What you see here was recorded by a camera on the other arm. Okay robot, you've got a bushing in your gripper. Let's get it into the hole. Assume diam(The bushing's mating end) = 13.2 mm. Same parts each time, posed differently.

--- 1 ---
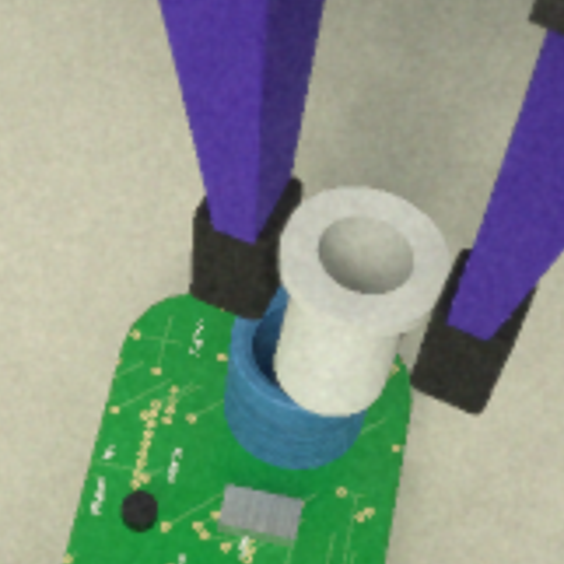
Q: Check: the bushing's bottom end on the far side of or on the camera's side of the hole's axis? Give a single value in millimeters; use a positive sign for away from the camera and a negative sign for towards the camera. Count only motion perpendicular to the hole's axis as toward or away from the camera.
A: -5.5

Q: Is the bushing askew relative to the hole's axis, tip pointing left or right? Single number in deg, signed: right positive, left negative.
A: -2
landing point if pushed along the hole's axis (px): [325, 386]
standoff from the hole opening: 4.7 mm

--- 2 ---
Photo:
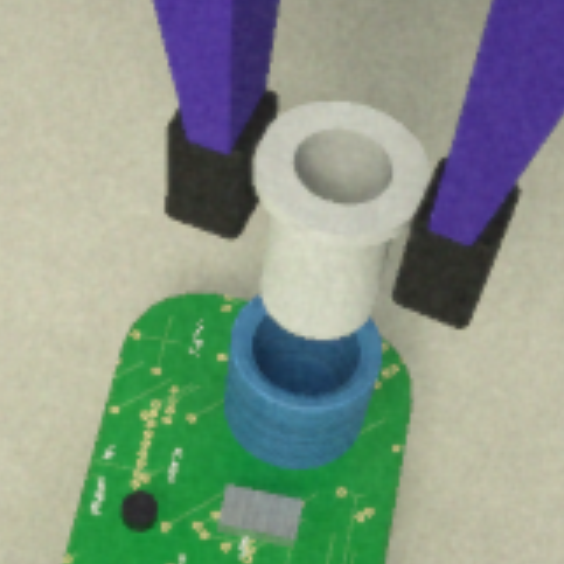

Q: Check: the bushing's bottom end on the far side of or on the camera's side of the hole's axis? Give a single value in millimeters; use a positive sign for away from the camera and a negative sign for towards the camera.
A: 0.0

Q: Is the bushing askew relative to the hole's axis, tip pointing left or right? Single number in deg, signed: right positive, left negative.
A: 0
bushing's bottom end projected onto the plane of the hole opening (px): [307, 343]
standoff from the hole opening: 11.6 mm

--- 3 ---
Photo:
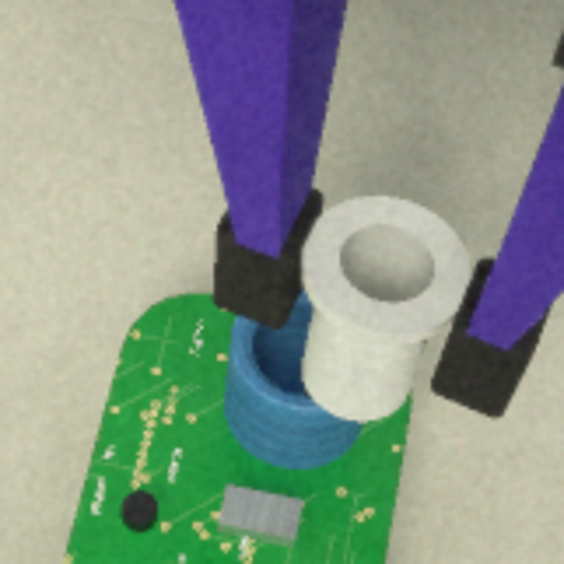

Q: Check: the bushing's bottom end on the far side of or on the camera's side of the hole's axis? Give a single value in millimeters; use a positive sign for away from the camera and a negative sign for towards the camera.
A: -4.0

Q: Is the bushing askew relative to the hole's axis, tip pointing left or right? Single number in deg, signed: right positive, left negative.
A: 0
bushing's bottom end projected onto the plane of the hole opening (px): [354, 383]
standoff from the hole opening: 2.5 mm
